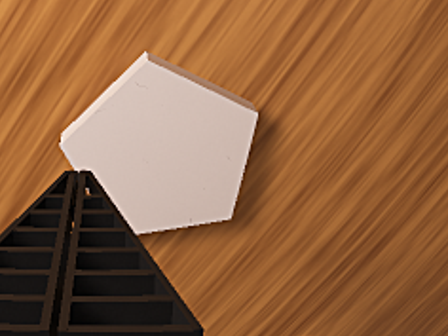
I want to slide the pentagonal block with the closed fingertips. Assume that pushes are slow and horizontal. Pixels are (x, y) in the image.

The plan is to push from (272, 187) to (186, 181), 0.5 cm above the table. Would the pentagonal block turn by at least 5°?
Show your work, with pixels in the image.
In the image, it goes mostly left.
The center of mass is at (162, 152).
The push's line passes below the center of mass.
Pushing left, below the center of mass, turns it clockwise.
Answer: Yes.
